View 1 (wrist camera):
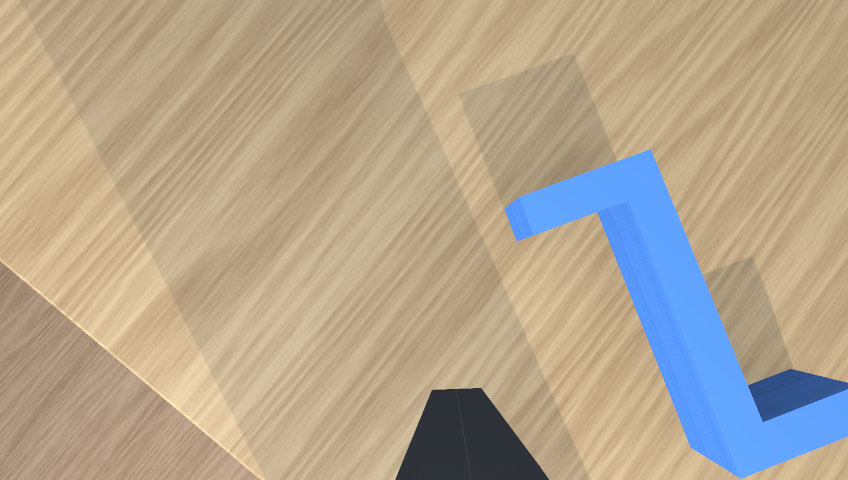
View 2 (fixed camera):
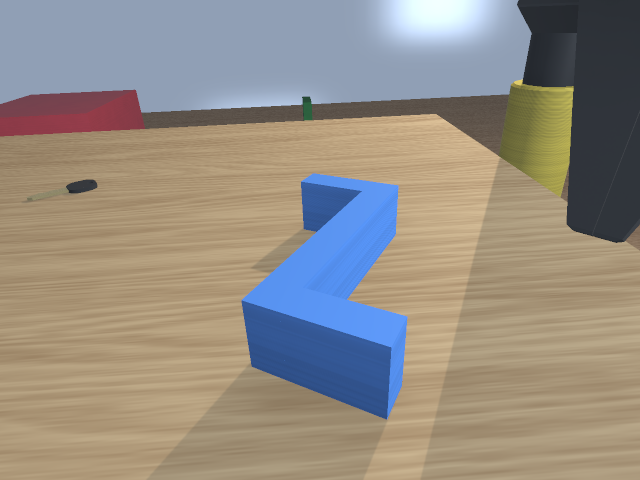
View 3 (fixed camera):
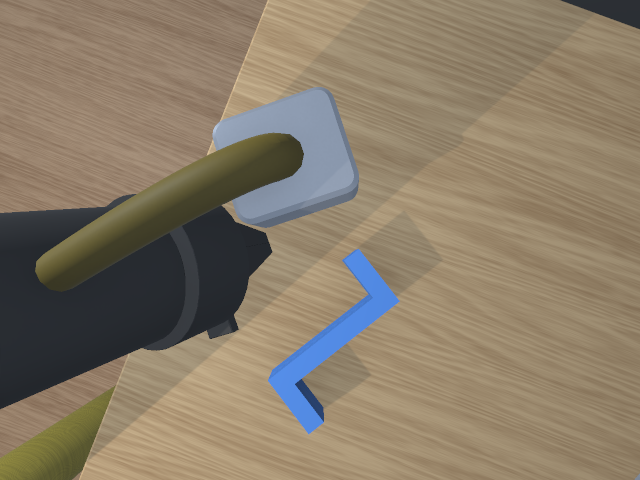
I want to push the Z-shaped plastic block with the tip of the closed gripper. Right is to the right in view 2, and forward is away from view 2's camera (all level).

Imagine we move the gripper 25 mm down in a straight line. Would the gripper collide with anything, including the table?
No
